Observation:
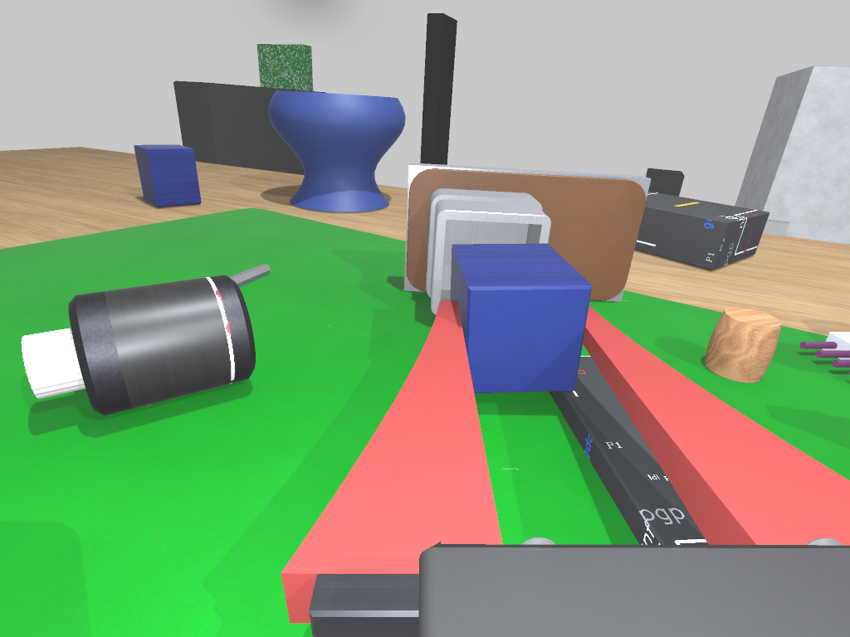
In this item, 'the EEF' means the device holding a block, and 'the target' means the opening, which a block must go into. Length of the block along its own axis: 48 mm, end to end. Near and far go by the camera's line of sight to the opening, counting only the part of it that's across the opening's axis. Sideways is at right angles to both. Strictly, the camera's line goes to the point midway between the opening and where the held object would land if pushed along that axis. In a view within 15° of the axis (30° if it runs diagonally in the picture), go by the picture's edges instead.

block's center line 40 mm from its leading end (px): (519, 332)
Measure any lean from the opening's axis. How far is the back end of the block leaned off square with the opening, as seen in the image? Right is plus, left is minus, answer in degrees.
2°
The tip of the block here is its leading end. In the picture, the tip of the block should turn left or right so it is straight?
right
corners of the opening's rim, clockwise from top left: (446, 219), (542, 224), (528, 312), (439, 308)
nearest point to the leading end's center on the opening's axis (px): (494, 281)
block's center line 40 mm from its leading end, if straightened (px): (513, 332)
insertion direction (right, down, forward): [0.00, -0.41, 0.91]
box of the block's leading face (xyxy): [451, 245, 544, 328]
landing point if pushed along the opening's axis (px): (490, 274)
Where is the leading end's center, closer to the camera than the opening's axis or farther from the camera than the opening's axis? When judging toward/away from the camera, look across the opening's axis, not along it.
farther
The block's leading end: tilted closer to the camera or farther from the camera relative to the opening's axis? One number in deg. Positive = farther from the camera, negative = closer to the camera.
-1
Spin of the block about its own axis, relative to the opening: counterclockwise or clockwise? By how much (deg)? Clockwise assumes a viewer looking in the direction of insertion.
counterclockwise, 3 degrees
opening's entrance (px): (488, 268)
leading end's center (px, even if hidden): (496, 288)
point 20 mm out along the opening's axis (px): (495, 284)
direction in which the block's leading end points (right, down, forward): [-0.05, -0.41, 0.91]
